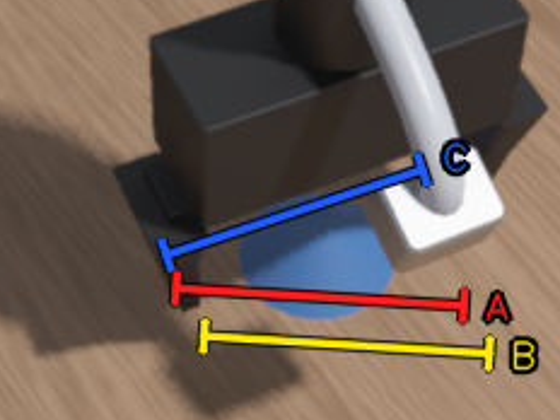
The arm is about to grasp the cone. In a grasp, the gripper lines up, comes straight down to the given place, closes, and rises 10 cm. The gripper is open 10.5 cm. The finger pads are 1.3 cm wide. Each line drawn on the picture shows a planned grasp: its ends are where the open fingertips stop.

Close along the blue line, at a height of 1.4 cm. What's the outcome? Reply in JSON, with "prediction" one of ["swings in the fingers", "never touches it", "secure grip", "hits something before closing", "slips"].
{"prediction": "slips"}
